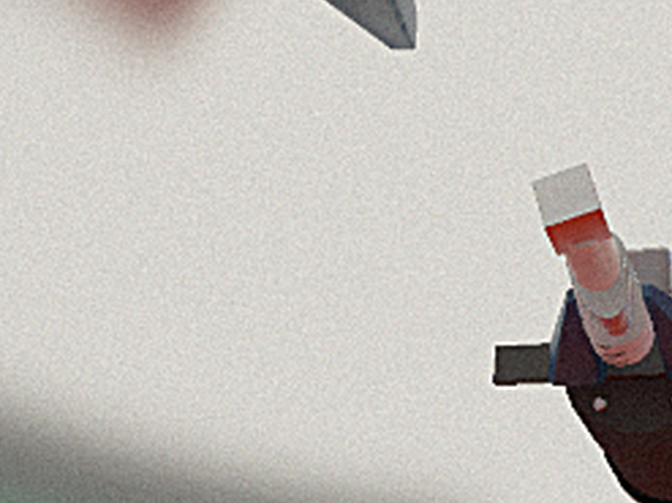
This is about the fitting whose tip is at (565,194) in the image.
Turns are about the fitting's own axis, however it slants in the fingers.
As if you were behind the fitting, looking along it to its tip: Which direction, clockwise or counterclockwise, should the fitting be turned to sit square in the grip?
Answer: counterclockwise
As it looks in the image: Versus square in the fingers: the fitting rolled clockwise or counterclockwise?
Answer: counterclockwise
